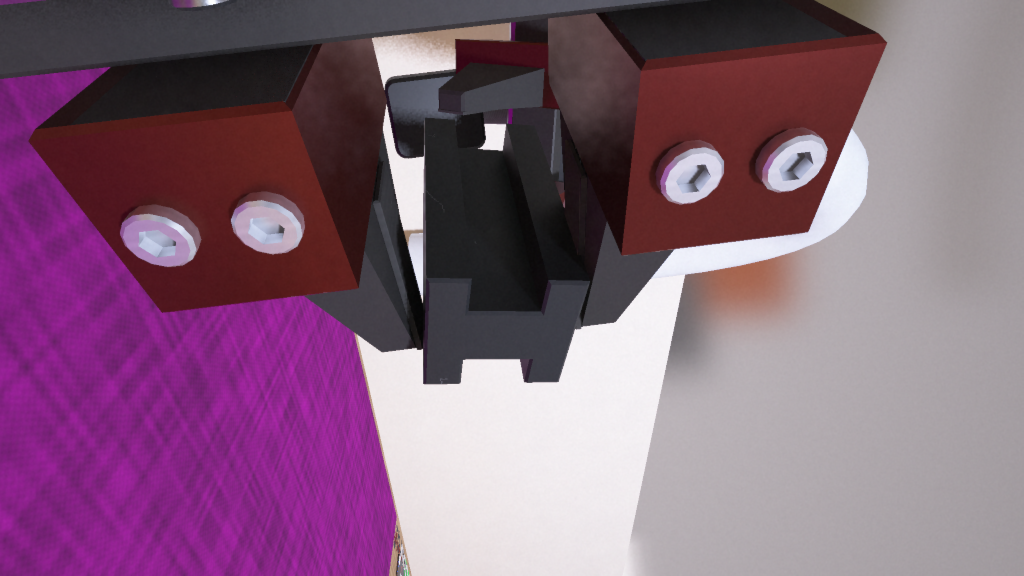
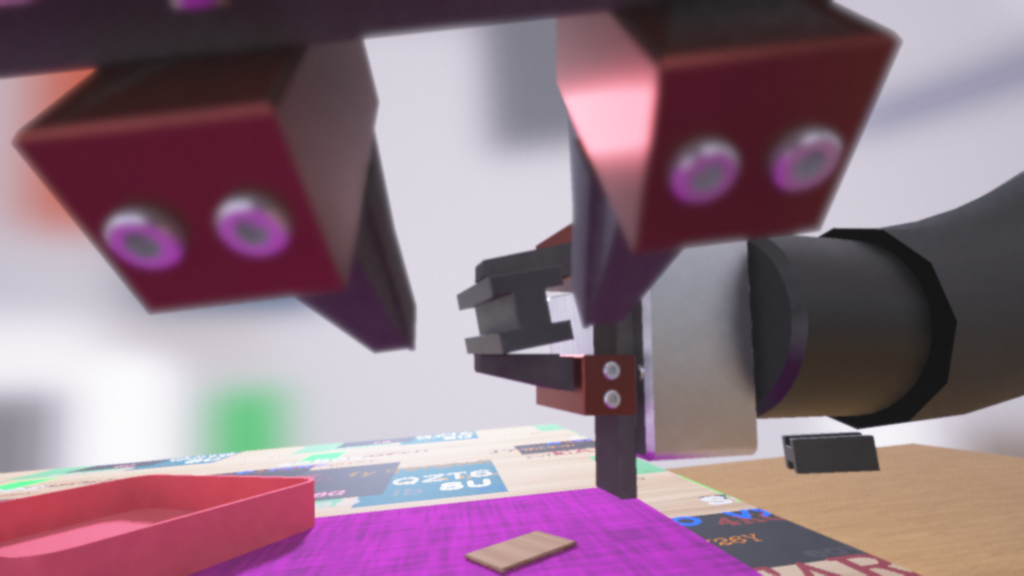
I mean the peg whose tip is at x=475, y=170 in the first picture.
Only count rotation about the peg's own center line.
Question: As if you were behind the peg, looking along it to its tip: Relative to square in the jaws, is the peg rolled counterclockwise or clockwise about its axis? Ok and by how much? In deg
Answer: Clockwise, 12 degrees
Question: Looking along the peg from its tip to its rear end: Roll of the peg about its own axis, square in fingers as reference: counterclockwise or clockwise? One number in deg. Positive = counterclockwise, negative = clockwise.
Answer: 12
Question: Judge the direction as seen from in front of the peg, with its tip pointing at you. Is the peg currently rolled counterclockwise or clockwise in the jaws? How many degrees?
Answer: Counterclockwise, 12 degrees
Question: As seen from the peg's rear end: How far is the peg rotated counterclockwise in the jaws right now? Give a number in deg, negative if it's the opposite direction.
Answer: -12
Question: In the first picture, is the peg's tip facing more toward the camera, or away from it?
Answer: Away
